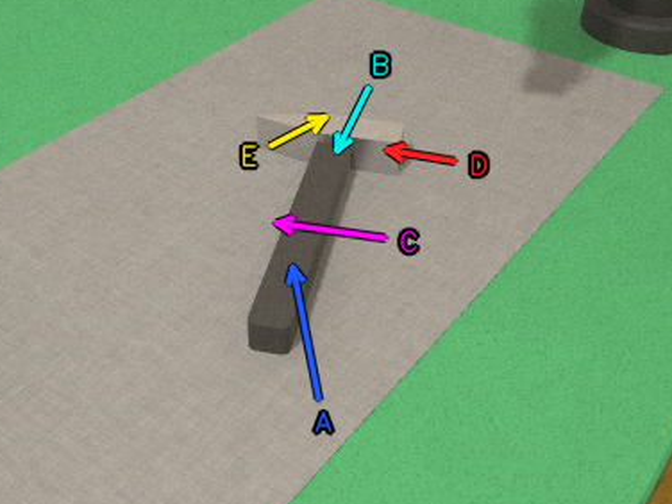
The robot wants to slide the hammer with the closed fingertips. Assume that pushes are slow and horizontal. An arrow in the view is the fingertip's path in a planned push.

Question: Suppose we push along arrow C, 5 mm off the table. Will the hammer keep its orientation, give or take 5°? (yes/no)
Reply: no
